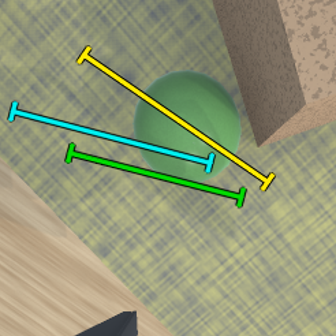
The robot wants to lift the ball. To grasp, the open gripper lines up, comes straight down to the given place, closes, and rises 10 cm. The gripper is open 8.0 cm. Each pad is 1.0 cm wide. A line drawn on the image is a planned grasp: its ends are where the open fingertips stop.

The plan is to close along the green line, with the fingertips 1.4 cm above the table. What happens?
A finger catches its edge, and pushes it aside.
